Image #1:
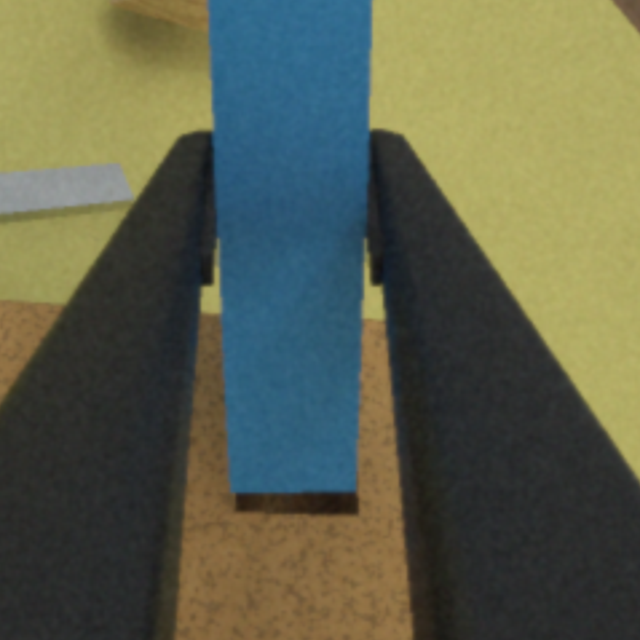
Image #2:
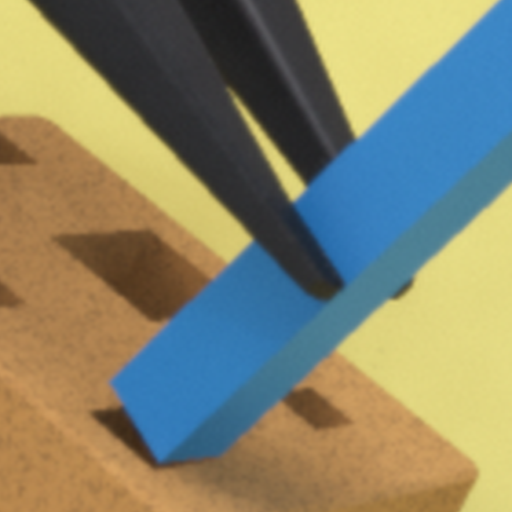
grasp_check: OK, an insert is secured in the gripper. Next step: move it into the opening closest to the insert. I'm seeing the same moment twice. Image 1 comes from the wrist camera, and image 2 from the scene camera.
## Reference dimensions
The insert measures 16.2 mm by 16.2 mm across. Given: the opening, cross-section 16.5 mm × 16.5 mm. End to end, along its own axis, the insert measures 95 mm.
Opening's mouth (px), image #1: [297, 459]
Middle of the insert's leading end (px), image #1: [292, 448]
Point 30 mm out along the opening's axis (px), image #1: [314, 349]
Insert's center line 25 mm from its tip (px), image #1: [292, 304]
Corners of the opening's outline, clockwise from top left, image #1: [238, 404], [356, 409], [358, 515], [234, 512]
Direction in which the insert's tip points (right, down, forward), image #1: [0.00, 0.89, 0.45]
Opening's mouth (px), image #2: [153, 435]
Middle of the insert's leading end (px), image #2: [165, 419]
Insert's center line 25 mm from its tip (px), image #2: [264, 324]
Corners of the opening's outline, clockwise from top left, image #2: [85, 411], [152, 401], [220, 458], [154, 471]
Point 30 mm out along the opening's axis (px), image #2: [227, 281]
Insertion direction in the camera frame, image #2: [-0.44, 0.82, 0.36]
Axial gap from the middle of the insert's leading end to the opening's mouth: 3.3 mm
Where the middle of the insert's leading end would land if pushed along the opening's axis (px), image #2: [157, 435]
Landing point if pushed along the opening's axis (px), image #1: [291, 458]
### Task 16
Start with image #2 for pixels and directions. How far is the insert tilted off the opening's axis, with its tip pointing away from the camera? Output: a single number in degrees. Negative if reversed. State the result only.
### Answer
+7
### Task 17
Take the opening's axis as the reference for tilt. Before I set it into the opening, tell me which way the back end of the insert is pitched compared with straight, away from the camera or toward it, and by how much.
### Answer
Toward the camera by 7°
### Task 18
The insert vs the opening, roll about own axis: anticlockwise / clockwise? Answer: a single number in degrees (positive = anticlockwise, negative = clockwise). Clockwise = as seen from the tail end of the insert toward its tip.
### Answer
0
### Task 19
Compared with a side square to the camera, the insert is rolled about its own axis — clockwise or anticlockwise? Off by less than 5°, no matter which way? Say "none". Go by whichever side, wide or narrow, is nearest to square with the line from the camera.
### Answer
Clockwise
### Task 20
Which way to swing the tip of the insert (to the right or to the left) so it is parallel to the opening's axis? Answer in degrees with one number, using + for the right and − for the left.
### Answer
+18
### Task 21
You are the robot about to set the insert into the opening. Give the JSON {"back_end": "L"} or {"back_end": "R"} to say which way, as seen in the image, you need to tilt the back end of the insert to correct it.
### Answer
{"back_end": "L"}
